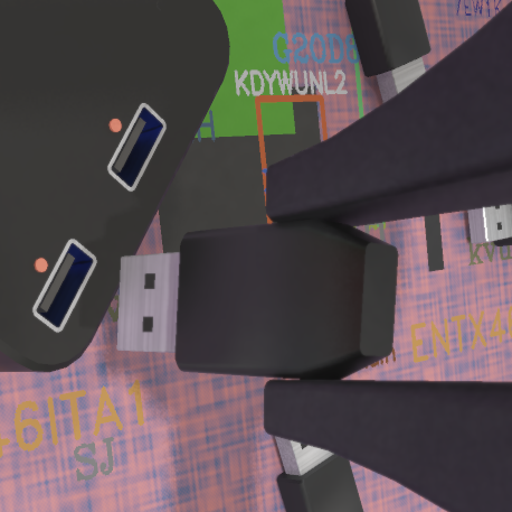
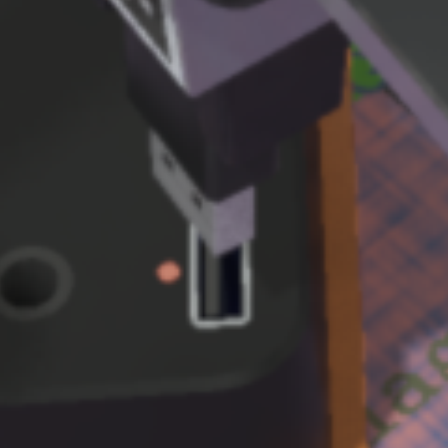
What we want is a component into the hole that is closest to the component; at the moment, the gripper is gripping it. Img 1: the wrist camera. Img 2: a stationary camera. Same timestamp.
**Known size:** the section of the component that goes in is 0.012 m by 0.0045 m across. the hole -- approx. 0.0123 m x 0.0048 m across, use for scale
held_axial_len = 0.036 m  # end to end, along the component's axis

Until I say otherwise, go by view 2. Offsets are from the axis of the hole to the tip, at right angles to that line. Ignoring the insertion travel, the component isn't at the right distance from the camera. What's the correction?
Move it farther from the camera.

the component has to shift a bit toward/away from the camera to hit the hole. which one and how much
away, 5 mm

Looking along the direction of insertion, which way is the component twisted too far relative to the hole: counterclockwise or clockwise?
counterclockwise

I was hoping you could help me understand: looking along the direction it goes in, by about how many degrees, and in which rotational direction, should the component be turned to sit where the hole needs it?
31° clockwise

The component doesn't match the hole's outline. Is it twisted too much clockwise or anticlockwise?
anticlockwise

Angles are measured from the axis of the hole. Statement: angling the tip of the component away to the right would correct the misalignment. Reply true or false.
true
